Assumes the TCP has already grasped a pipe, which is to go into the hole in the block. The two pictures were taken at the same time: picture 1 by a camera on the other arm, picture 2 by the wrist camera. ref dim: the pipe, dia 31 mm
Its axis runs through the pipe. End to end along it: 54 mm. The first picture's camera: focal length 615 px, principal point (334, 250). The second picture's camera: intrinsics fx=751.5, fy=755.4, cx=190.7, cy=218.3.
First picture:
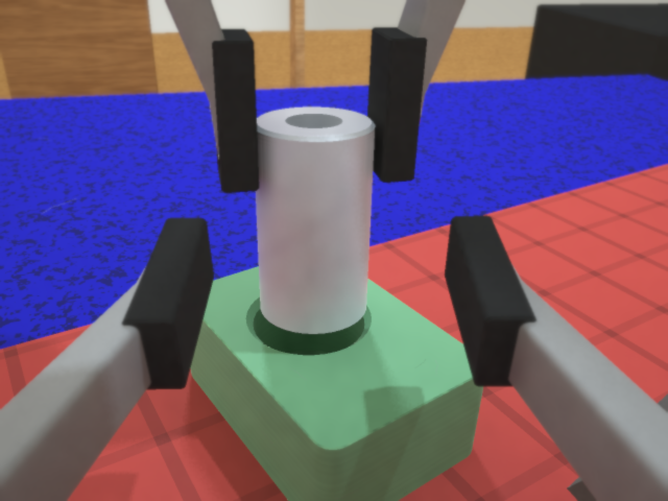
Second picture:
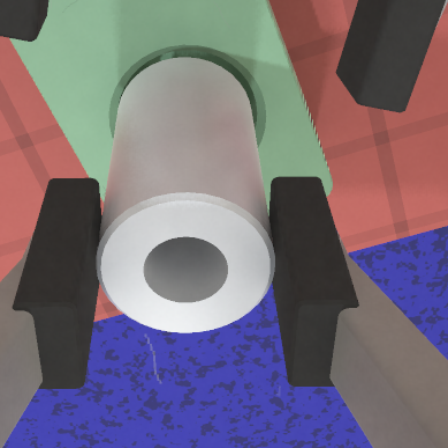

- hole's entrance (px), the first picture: (309, 316)
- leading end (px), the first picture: (313, 303)
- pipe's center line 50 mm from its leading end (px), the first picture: (314, 136)
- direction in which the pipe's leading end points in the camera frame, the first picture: [-0.02, 0.90, 0.45]
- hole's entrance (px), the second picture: (187, 120)
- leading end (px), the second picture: (184, 120)
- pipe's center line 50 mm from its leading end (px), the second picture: (185, 255)
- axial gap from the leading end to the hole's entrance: 0.6 cm
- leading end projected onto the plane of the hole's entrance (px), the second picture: (184, 108)
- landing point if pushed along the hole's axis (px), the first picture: (313, 321)
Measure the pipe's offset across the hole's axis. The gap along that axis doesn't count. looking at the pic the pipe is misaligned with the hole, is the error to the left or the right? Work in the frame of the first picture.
to the right
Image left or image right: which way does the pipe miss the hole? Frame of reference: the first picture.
Image right
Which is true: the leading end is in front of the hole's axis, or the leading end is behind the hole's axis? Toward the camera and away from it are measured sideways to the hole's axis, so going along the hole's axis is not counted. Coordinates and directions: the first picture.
in front
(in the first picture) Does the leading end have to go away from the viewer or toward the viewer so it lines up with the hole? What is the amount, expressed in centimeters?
away, 0.3 cm
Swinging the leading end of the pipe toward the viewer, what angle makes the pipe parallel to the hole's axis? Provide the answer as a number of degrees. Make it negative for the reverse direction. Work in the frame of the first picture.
-2
